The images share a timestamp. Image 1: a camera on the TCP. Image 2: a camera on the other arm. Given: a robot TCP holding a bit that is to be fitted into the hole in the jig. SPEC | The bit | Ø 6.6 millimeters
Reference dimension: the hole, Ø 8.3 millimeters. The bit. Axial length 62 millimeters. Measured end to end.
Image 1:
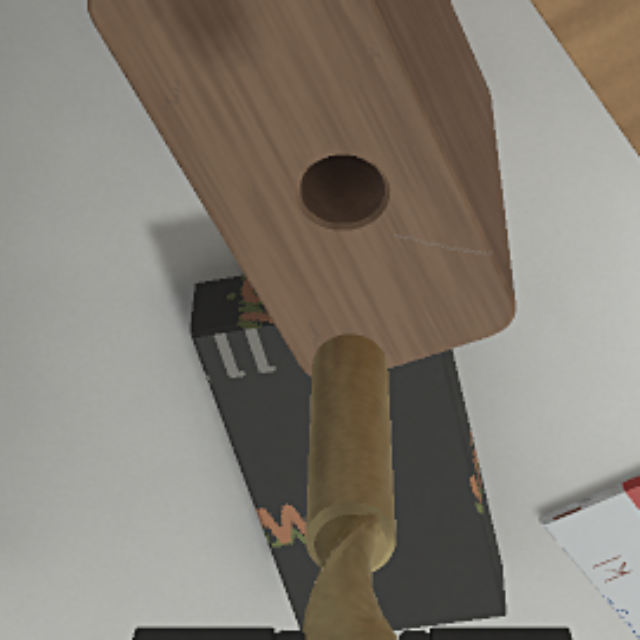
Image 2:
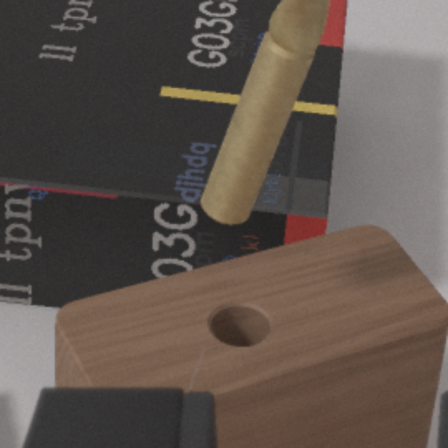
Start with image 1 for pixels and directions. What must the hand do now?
Swing the bit's tail end 14° to the far side, pivoting on its leading end. Shift the bit 0.8 mm left and 3.6 mm to the near side. Then slide it straight in.
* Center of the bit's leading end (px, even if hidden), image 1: (349, 363)
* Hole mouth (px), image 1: (342, 192)
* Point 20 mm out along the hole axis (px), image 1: (341, 328)
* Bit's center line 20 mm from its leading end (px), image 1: (350, 487)
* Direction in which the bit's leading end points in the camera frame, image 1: [0.00, -0.46, 0.89]
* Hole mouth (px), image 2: (240, 323)
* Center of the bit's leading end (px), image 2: (223, 210)
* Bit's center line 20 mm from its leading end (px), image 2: (271, 90)
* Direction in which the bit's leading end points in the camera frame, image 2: [-0.33, 0.79, 0.52]
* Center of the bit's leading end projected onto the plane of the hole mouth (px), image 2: (214, 327)
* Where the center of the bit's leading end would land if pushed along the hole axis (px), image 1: (350, 222)
